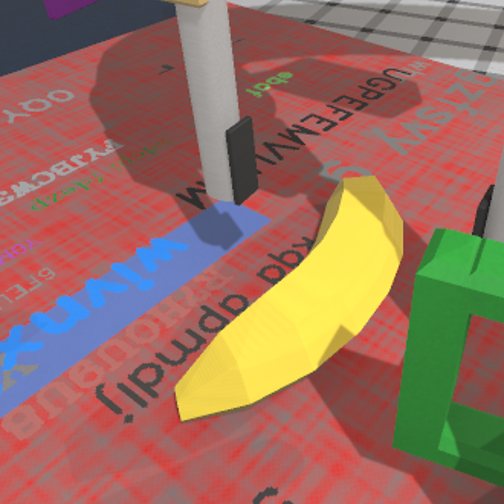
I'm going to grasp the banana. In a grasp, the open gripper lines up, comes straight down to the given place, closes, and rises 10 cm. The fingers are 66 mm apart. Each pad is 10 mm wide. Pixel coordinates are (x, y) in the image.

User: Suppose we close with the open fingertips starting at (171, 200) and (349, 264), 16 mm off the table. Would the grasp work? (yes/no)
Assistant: no
